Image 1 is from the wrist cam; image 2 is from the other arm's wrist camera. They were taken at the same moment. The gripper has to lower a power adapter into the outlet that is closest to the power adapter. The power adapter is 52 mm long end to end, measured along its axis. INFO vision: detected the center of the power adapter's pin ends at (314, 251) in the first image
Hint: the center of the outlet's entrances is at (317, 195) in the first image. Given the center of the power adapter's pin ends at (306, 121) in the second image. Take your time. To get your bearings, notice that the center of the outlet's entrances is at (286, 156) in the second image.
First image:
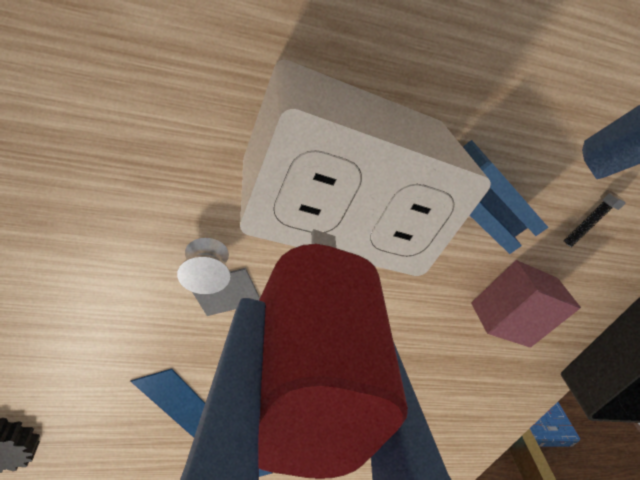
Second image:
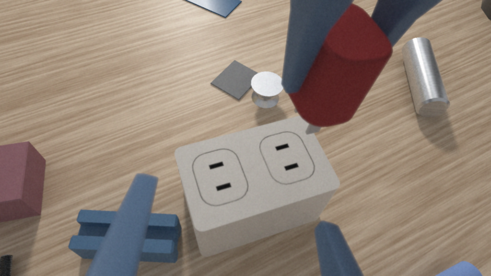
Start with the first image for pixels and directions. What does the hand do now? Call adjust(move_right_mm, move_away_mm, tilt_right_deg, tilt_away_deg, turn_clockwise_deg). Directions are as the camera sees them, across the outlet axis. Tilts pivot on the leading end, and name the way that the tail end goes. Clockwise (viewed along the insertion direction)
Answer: adjust(4.0, 2.4, 4, 3, 0)
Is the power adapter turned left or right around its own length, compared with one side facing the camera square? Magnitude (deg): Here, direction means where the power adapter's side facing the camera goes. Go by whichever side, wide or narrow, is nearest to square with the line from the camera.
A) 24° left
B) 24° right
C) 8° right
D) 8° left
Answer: B
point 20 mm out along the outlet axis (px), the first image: (324, 231)
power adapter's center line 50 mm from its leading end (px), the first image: (320, 425)
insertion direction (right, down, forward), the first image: [-0.12, -0.63, 0.77]
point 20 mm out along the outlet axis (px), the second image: (293, 136)
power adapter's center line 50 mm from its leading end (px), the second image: (346, 34)
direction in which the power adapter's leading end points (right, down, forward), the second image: [-0.14, 0.56, 0.82]
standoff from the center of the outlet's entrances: 30.5 mm
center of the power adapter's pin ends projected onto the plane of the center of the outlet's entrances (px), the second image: (294, 154)
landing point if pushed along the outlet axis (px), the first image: (304, 191)
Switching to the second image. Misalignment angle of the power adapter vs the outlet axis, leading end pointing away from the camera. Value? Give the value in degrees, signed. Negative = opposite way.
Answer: -3
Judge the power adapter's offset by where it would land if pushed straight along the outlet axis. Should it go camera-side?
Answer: Yes.
